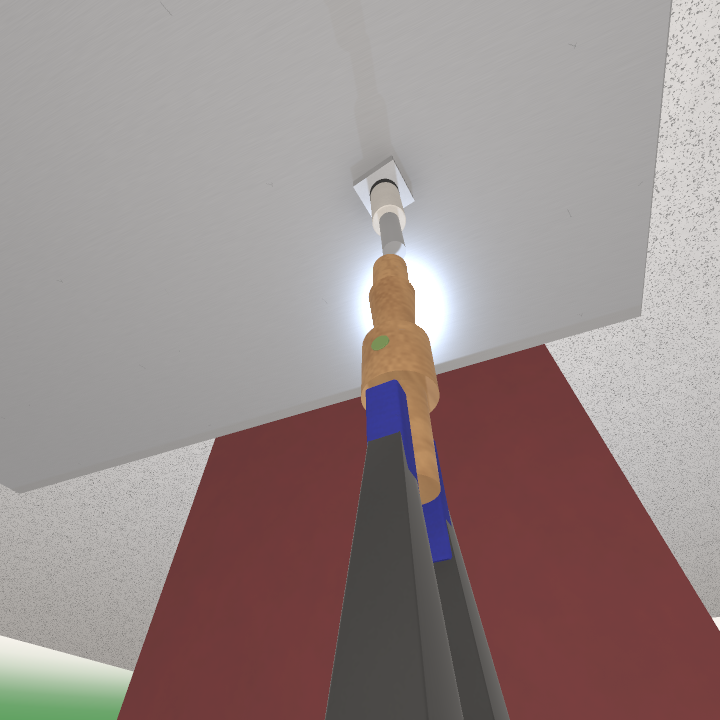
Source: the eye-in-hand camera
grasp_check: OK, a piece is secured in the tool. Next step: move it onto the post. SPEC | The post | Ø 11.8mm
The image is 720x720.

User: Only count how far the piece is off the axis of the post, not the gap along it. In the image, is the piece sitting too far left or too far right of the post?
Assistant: Left
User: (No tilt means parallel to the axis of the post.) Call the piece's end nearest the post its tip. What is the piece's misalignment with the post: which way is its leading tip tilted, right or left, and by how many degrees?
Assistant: Right, 2 degrees
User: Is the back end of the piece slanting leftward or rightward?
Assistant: It slants leftward.
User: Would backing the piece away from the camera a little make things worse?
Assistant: Yes
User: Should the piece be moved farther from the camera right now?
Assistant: No
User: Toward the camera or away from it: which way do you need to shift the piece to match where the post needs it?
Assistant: Toward
